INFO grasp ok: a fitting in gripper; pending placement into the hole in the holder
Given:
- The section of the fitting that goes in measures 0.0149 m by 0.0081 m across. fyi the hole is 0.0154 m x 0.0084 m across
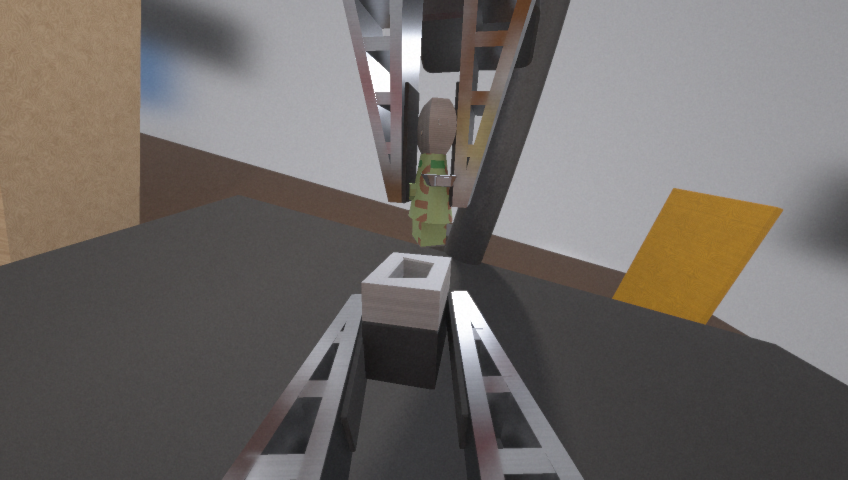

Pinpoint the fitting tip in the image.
(428, 242)

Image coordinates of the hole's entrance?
(412, 268)

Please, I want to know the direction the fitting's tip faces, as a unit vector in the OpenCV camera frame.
[-0.05, 0.97, 0.24]

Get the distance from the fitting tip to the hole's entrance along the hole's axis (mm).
1.5 mm

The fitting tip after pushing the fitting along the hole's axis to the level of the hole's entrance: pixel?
(428, 246)

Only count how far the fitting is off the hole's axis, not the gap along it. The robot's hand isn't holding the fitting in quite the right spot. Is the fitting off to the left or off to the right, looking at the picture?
It's off to the right.

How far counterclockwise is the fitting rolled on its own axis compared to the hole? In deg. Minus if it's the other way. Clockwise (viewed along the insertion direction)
+21.8

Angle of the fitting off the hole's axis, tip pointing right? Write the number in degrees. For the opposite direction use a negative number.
-0.4

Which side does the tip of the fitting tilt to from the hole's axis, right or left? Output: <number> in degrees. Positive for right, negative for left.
-0.4

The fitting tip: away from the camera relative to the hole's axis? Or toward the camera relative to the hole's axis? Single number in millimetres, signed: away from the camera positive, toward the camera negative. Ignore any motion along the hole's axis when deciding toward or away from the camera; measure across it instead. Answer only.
+20.9
